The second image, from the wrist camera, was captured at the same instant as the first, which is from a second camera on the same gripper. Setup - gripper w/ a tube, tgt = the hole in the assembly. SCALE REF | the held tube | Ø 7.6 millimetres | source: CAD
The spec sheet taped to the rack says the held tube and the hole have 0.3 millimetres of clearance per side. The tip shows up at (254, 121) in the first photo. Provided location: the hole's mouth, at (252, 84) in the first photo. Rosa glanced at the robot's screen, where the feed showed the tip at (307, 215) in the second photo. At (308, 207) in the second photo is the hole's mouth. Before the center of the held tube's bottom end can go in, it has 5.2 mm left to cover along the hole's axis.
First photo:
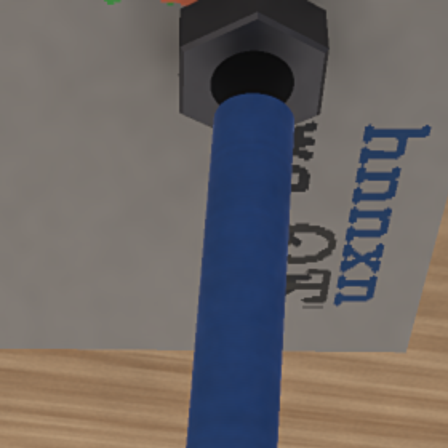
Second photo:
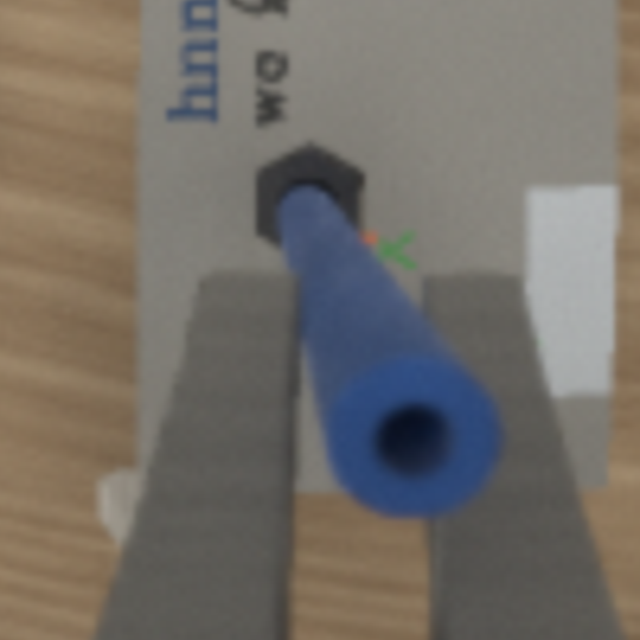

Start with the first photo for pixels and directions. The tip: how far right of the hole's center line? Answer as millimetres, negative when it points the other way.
0.0
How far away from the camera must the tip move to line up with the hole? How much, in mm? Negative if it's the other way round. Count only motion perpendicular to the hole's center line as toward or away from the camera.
0.1
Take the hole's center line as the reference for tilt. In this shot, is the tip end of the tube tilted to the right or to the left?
It's tilted to the right.
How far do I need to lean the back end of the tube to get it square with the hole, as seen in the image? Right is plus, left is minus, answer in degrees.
5°
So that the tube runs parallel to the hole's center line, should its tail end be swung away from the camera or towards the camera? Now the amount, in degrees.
towards, 6°
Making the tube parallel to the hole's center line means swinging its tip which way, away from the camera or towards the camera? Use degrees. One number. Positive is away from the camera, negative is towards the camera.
6
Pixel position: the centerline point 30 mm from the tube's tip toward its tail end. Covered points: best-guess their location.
(234, 401)
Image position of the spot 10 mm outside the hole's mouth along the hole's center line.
(254, 159)
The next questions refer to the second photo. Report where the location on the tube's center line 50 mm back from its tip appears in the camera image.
(326, 257)
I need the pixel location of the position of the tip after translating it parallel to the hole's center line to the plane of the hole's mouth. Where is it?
(308, 208)
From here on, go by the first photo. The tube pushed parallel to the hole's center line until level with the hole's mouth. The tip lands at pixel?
(252, 83)
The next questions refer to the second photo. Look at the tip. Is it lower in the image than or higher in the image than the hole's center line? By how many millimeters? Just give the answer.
lower, 0.1 mm
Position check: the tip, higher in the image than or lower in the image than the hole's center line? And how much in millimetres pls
lower, 0.1 mm
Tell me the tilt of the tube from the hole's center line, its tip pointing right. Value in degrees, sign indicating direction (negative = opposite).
-4
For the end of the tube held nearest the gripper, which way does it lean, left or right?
right
